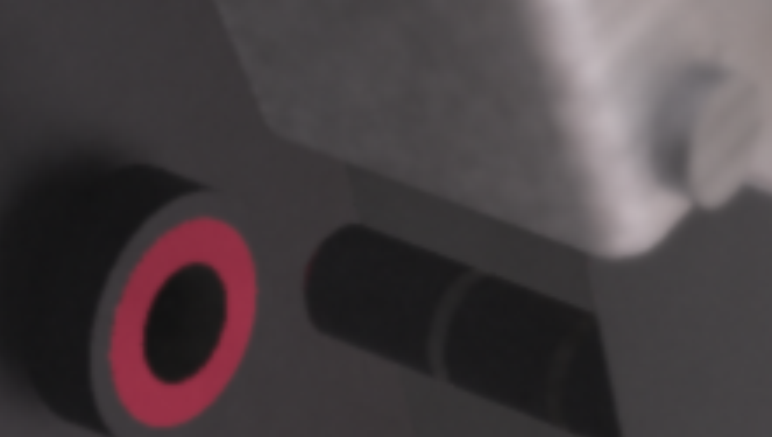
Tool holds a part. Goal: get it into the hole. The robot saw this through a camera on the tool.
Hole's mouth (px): (185, 323)
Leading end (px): (328, 274)
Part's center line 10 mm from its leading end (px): (479, 333)
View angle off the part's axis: 56 deg
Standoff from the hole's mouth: 0.0085 m
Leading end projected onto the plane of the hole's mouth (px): (205, 226)
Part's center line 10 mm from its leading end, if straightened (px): (479, 333)

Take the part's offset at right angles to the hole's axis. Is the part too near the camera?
Yes

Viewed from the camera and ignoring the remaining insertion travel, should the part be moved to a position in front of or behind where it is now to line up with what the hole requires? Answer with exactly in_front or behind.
behind
